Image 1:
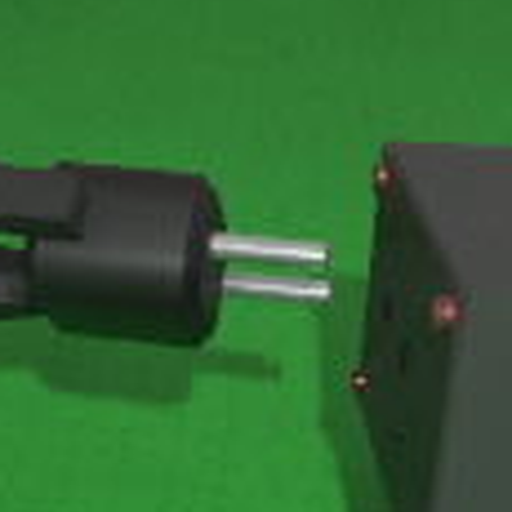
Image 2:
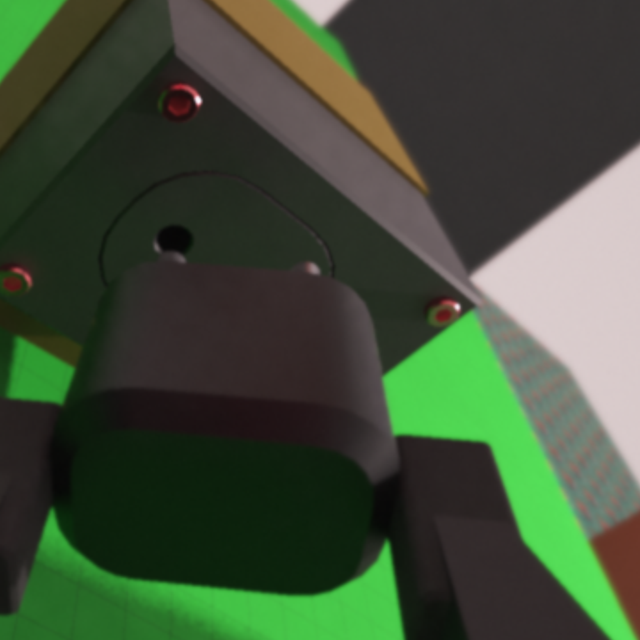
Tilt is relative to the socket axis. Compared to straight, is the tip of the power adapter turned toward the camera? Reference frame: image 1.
Yes

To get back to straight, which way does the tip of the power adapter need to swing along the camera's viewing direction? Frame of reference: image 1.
Away from the camera

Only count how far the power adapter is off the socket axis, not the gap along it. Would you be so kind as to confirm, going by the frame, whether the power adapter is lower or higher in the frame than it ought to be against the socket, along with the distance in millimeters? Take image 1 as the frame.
Higher, 9 mm

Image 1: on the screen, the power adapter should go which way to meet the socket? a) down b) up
a

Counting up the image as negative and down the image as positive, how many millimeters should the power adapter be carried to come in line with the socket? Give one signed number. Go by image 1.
+9 mm

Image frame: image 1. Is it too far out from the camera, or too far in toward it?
Too far out from the camera, 1 mm.

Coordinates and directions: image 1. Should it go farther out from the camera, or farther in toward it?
Farther in toward the camera, 1 mm.

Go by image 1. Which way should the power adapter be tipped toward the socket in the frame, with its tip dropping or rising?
rising

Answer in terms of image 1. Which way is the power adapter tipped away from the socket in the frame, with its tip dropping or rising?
dropping

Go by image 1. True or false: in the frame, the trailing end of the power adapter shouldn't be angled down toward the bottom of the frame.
False
